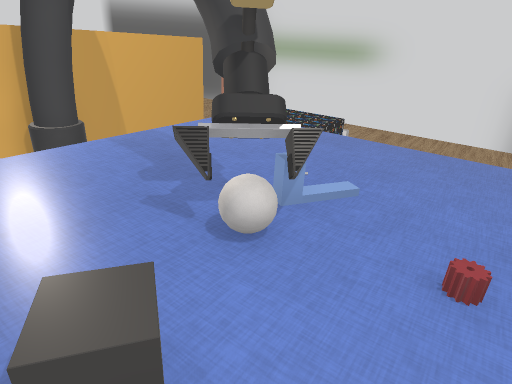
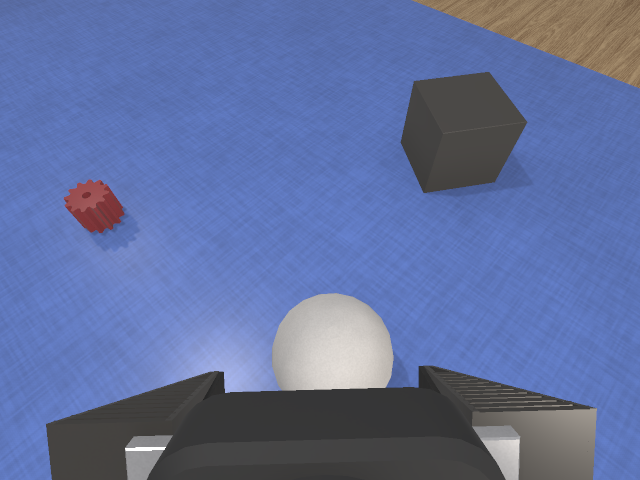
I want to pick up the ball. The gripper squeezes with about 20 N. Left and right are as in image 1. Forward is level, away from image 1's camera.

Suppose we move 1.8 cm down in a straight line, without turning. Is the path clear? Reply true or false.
false
